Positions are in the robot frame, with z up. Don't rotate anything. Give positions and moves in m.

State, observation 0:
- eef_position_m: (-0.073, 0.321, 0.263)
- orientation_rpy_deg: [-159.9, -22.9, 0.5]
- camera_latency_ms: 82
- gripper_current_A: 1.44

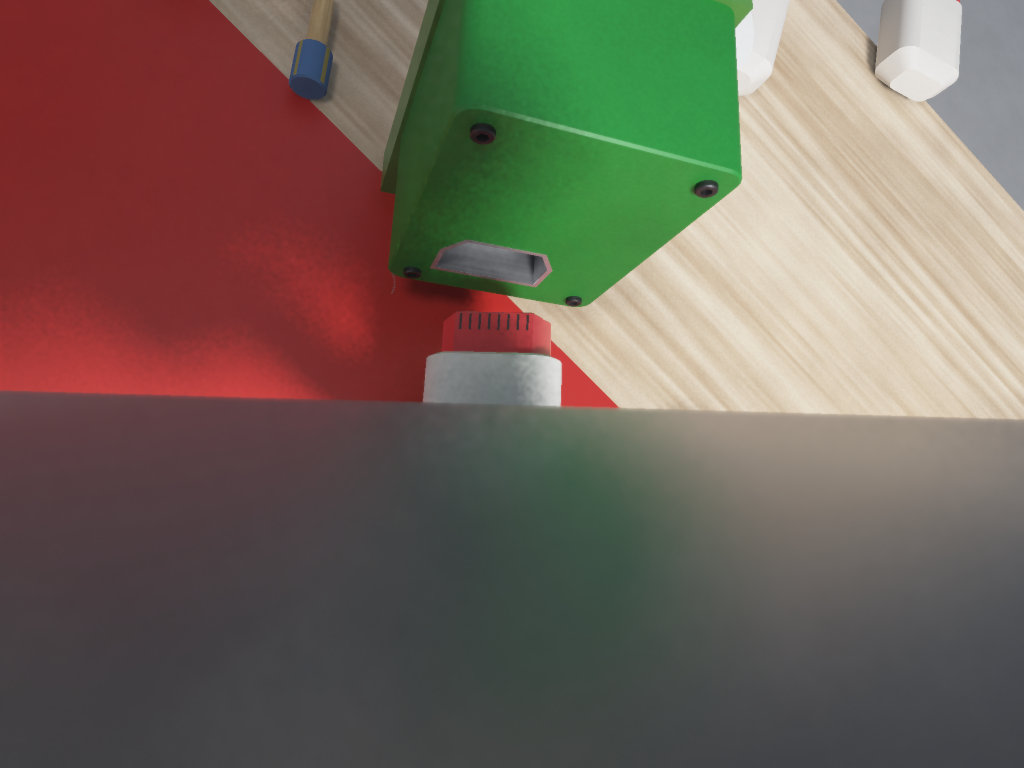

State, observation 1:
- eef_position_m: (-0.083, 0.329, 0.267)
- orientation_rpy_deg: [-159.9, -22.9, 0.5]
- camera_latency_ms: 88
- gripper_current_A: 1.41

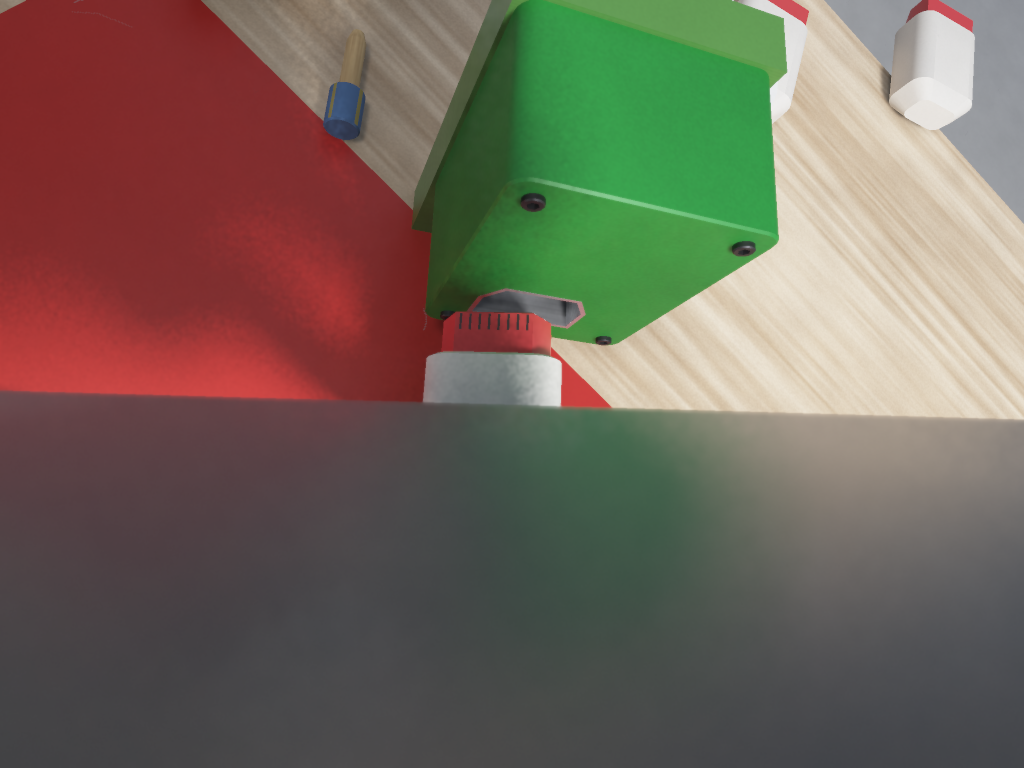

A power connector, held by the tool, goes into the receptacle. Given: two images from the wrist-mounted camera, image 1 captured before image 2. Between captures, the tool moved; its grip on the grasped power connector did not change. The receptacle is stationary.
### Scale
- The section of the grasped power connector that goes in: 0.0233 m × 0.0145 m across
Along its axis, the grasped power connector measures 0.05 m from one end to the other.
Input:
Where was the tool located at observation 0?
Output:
(-0.073, 0.321, 0.263)

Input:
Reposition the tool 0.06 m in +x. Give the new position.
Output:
(-0.023, 0.329, 0.267)
